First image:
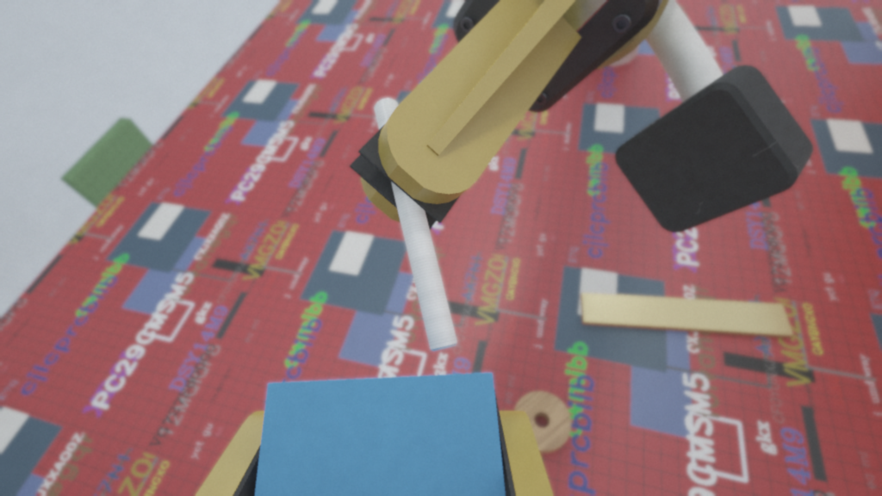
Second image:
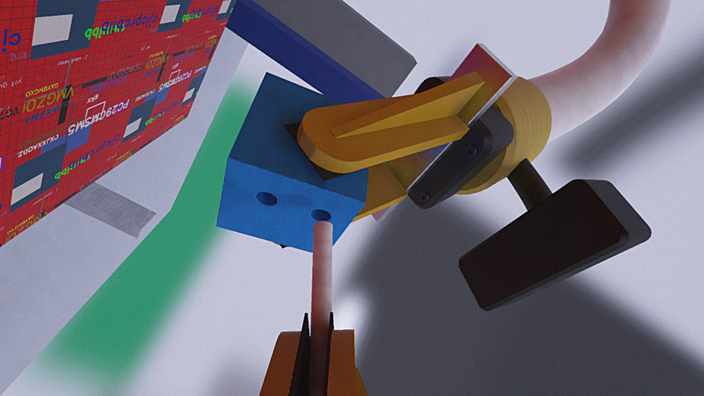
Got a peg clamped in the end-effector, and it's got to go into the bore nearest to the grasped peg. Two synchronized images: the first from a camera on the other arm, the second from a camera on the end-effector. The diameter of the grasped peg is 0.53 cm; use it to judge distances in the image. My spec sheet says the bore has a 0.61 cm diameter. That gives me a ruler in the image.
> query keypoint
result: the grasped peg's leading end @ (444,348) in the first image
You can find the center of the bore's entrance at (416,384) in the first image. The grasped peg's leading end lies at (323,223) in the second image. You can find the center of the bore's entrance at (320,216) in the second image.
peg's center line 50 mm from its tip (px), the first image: (388,116)
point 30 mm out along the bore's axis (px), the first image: (411,236)
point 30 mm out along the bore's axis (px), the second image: (303,313)
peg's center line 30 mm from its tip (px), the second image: (321,339)
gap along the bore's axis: 6.2 mm
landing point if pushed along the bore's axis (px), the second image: (326,206)
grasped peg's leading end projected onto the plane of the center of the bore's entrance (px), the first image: (446,382)

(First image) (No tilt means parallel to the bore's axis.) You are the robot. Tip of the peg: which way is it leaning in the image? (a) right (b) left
a

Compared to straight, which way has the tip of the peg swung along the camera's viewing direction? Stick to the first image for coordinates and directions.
Away from the camera

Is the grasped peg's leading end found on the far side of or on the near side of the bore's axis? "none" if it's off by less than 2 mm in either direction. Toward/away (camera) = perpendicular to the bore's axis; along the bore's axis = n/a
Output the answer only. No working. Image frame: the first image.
none

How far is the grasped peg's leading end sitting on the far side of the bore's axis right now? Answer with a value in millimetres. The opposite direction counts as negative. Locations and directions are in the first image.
0.4

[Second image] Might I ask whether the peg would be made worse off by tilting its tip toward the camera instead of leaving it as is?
Yes
